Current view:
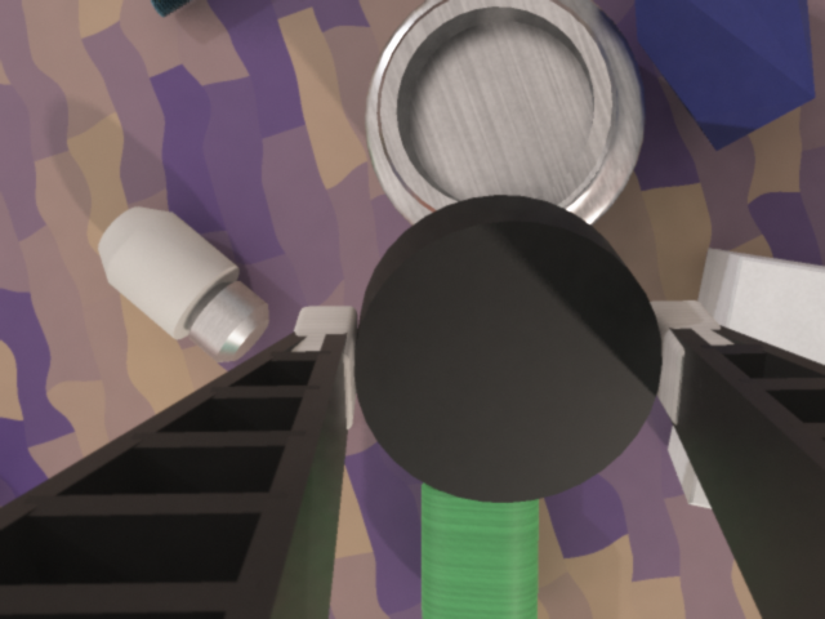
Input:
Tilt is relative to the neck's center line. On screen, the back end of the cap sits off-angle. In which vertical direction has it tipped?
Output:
Down
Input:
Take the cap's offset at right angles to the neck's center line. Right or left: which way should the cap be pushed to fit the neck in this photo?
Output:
It should be pushed to the left.
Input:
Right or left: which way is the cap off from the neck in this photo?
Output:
It's off to the right.
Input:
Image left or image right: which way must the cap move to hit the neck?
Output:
Image left
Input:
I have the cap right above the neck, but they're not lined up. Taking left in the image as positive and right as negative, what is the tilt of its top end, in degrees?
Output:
-10°
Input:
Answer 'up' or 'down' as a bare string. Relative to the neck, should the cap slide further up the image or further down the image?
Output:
up
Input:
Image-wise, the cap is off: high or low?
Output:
Low
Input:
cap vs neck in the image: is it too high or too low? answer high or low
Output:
low
